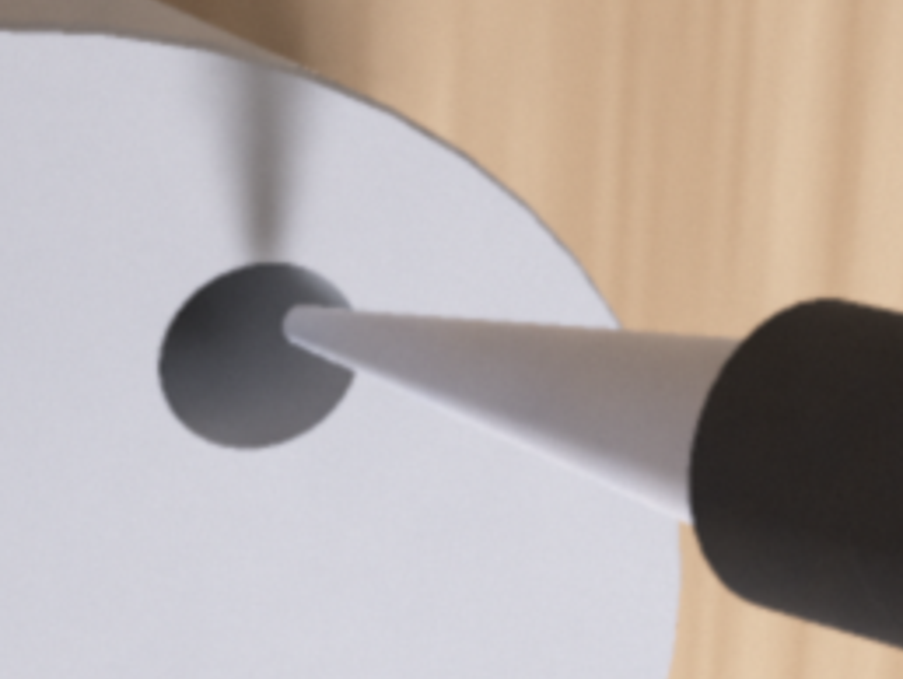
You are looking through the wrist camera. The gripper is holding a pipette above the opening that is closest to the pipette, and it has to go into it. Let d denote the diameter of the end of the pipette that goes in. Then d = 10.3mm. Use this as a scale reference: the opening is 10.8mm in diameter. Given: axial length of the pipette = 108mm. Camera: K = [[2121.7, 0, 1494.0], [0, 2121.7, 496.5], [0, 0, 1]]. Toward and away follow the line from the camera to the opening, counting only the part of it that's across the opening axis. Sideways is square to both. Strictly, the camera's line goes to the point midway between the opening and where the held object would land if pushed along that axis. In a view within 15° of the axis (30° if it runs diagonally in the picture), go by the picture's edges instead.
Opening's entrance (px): (263, 356)
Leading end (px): (301, 324)
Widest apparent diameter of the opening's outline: 209 px
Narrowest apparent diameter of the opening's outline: 180 px
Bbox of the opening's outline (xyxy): [158, 261, 360, 449]
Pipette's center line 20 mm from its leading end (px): (564, 392)
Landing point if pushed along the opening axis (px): (272, 308)
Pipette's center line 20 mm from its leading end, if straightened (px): (516, 446)
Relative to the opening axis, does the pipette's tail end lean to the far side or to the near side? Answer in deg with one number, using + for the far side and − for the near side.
2
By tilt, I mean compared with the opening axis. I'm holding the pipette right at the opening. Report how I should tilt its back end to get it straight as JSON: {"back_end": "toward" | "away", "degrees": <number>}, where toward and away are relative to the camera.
{"back_end": "toward", "degrees": 2}
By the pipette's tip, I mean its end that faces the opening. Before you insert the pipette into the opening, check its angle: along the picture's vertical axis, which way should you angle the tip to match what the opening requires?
Up
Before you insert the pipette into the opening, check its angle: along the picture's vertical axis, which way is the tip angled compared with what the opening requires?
Down
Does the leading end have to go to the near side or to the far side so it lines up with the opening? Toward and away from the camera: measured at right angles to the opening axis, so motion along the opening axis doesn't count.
Far side
